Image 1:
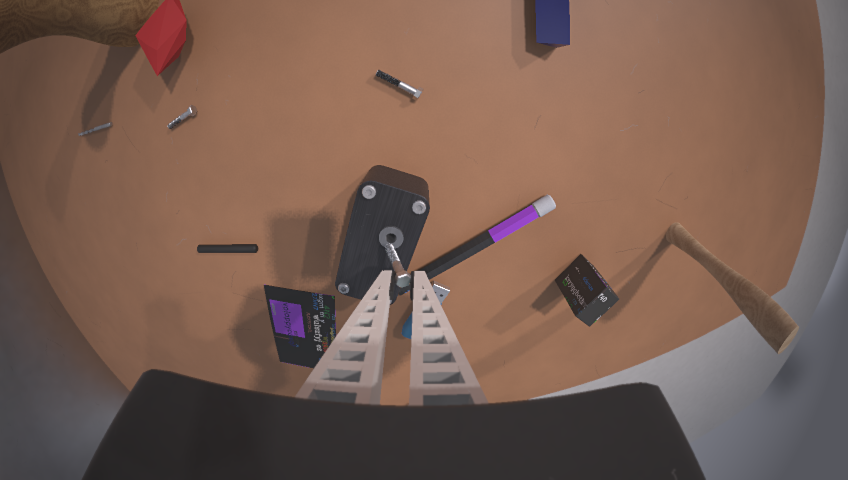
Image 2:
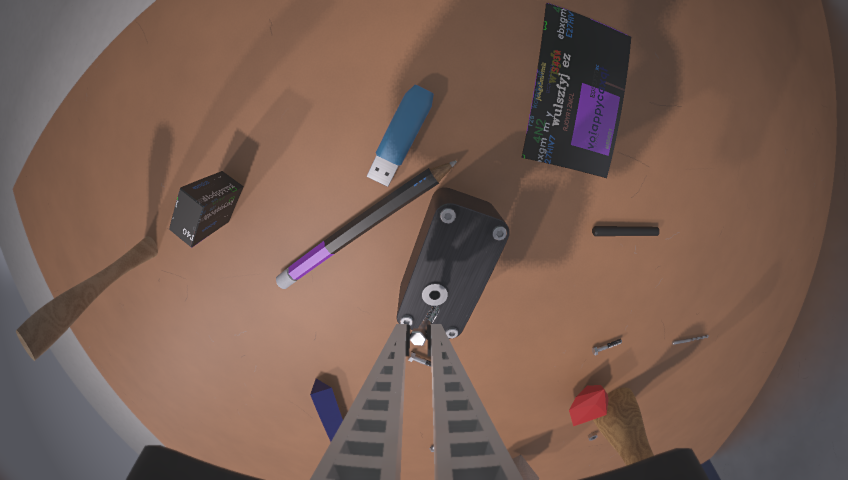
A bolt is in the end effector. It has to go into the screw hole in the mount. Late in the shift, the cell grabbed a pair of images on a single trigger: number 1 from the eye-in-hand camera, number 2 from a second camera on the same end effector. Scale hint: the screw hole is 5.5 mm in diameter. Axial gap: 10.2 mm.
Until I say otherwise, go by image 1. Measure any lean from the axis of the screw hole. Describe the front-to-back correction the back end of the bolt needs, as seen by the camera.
Leaning toward the camera
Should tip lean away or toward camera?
away
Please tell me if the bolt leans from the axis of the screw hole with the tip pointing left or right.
Left
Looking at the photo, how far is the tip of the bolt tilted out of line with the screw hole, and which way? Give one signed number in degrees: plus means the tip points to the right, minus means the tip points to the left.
-19°
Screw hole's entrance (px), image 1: (391, 238)
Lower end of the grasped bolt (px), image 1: (388, 247)
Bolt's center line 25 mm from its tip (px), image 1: (404, 281)
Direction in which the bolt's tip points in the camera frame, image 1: [-0.32, -0.54, 0.78]
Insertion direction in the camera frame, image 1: [0.00, -0.47, 0.88]
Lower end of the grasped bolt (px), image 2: (435, 308)
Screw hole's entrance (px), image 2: (434, 295)
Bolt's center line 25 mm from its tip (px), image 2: (417, 339)
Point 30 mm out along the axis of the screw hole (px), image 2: (437, 336)
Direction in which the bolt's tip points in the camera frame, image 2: [0.32, -0.28, 0.91]
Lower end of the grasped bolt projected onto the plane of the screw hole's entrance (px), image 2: (434, 296)
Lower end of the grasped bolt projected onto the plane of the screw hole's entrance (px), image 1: (390, 236)
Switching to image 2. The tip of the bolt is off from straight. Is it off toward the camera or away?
away
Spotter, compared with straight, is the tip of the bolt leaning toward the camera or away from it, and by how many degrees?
Away from the camera, 8°
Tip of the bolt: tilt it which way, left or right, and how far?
18° to the left
